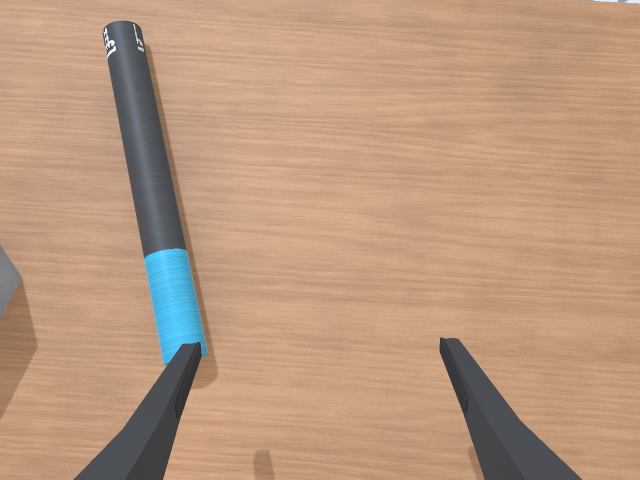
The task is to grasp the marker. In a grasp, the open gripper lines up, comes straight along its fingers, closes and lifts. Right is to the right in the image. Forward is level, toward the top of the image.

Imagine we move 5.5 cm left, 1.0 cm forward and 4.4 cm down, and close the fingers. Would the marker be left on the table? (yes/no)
no
